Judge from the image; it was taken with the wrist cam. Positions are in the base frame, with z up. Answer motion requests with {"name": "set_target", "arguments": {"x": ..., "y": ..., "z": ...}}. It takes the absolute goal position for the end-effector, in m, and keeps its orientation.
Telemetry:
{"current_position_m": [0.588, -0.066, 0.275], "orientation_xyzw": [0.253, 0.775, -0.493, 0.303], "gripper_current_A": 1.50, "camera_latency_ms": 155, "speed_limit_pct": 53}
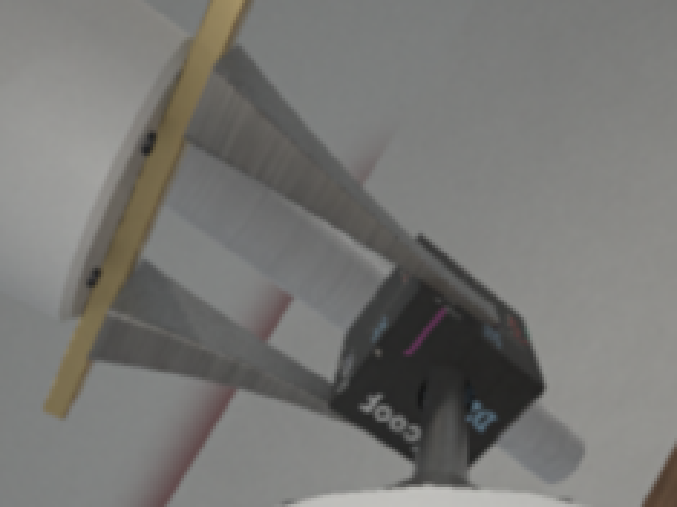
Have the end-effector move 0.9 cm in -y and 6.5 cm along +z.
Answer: {"name": "set_target", "arguments": {"x": 0.588, "y": -0.075, "z": 0.340}}
